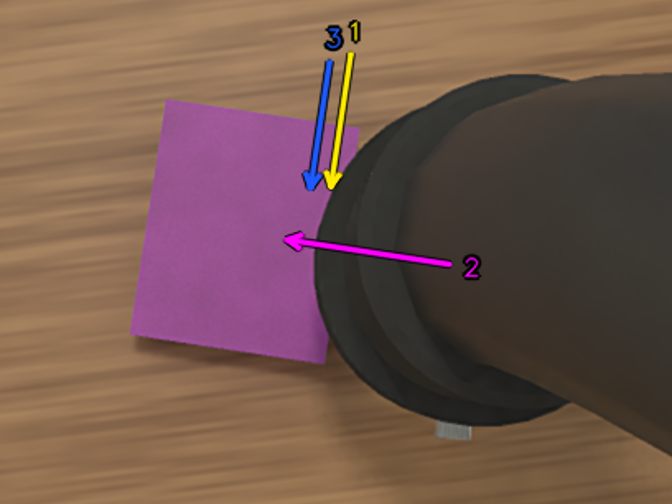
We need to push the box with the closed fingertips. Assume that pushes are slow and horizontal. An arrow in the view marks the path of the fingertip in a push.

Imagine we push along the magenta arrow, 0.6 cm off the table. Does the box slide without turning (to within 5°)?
Yes.
